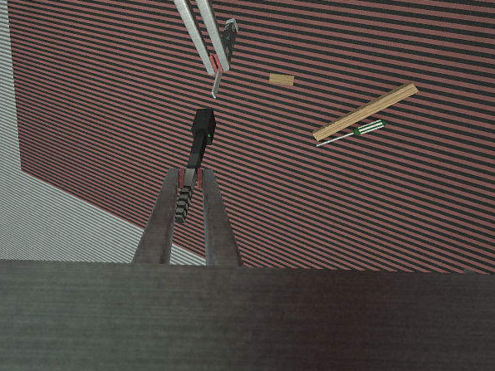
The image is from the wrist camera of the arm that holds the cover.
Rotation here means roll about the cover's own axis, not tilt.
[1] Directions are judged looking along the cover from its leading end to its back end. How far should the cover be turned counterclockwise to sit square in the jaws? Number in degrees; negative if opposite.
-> 13.3
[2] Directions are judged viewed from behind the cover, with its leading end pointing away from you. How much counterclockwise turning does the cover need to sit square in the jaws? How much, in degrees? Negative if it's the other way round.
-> -13.3
